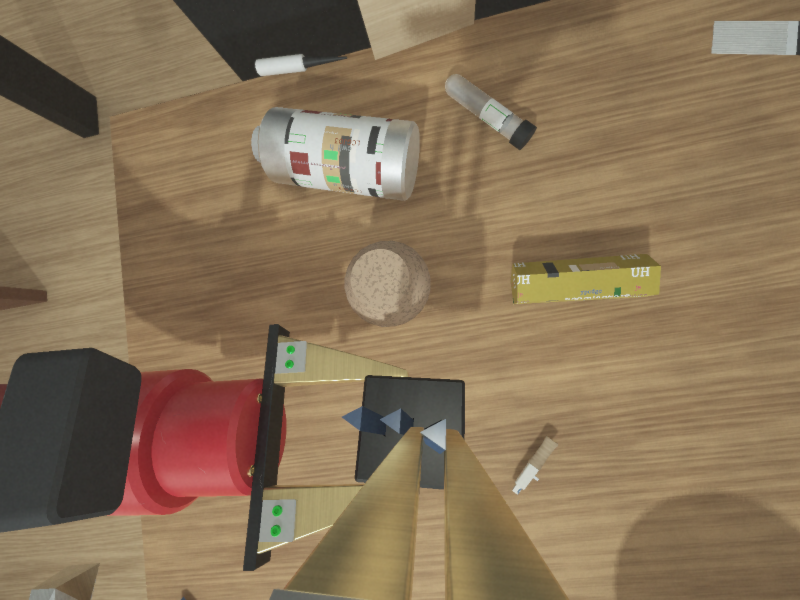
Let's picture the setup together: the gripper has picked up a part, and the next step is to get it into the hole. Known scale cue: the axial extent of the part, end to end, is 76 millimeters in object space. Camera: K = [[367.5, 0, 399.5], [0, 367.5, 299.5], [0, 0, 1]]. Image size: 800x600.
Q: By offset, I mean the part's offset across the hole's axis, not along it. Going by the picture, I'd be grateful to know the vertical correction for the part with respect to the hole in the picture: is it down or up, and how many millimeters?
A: Up, 6.3 mm
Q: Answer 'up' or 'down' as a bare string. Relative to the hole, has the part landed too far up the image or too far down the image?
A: down
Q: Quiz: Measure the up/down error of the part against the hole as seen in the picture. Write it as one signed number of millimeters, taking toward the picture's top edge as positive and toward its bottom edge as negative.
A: -6.3 mm
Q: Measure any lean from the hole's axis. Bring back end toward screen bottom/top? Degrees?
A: Toward screen bottom, 2°
